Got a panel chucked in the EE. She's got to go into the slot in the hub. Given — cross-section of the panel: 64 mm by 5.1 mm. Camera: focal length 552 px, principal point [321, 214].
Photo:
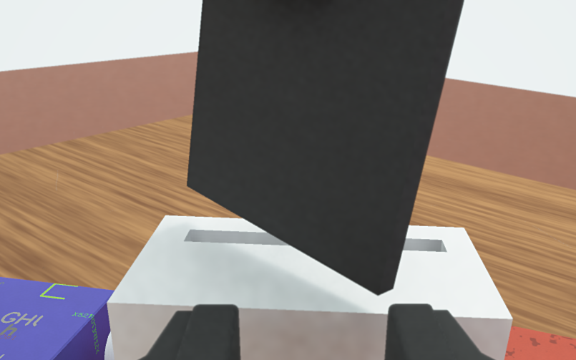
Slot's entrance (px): [315, 240]
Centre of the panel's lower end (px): [276, 231]
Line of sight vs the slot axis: 64°
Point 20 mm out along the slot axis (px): [319, 166]
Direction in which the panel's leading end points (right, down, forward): [-0.17, 0.92, 0.36]
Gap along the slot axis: 7.7 mm
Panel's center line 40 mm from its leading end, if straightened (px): [277, 52]
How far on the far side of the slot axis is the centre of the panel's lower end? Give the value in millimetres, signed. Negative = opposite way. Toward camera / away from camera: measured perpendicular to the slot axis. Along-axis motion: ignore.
-11.3
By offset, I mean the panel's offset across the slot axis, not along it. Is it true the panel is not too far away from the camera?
Yes
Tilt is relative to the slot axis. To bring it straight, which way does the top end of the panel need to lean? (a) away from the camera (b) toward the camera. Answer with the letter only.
b
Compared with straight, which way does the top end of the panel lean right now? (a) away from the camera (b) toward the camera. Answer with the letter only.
a
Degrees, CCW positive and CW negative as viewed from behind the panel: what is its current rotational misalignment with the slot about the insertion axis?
-43°
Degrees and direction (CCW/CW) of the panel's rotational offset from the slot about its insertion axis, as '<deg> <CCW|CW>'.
43 CW
